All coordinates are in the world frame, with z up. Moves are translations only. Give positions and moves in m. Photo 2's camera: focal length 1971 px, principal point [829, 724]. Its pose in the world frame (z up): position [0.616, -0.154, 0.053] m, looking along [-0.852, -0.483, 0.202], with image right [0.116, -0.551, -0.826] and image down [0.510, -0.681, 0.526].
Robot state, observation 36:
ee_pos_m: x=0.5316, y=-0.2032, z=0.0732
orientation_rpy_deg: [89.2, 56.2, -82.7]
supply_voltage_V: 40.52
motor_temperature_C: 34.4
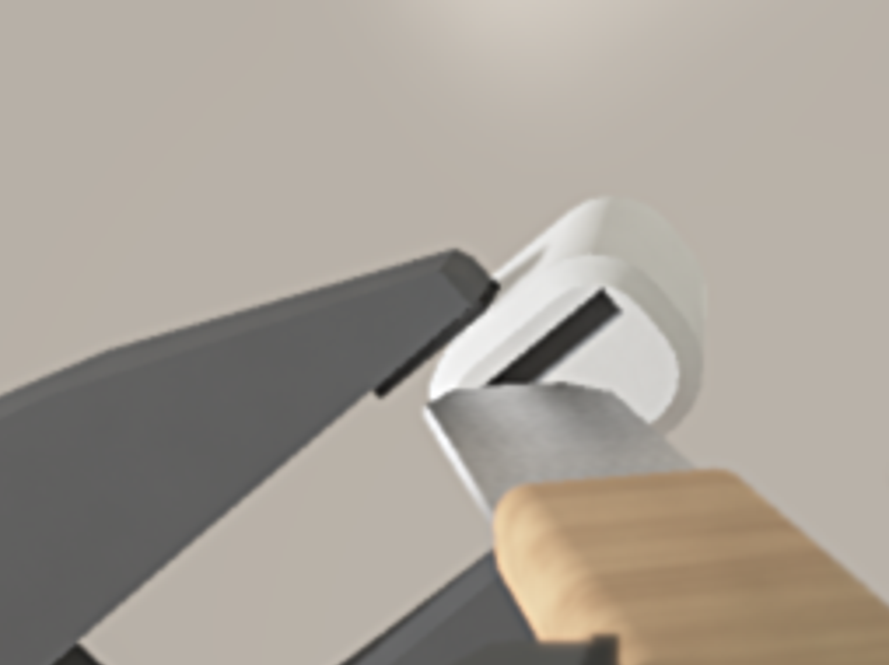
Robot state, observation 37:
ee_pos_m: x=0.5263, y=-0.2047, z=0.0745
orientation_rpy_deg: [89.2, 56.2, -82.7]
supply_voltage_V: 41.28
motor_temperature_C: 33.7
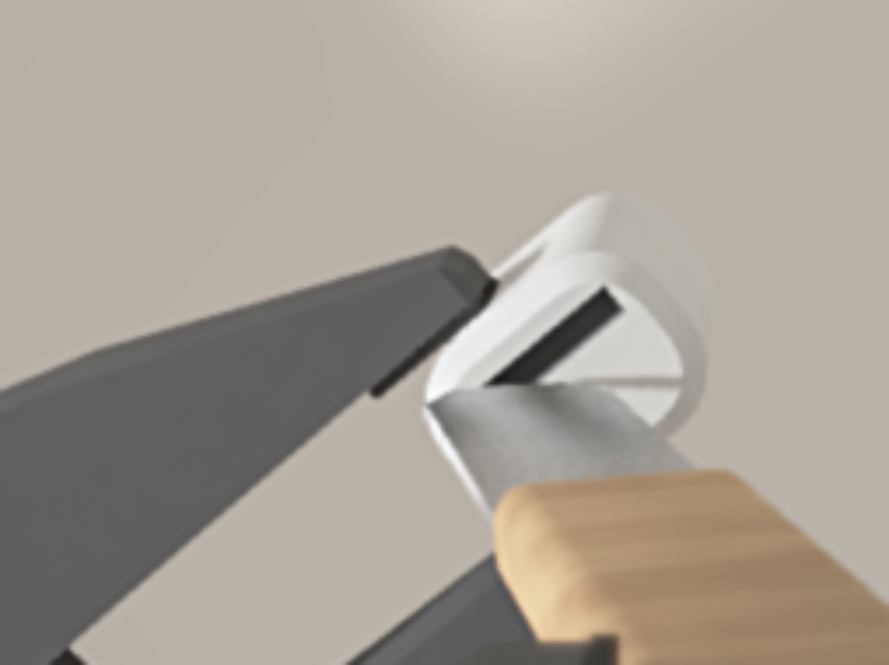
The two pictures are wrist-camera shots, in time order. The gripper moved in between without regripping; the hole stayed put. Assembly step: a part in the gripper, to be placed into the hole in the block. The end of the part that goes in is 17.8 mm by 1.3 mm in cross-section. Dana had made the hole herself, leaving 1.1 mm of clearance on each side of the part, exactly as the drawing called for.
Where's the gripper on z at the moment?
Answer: 0.0745 m
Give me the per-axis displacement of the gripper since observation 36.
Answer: x=-0.0053, y=-0.0015, z=0.0013
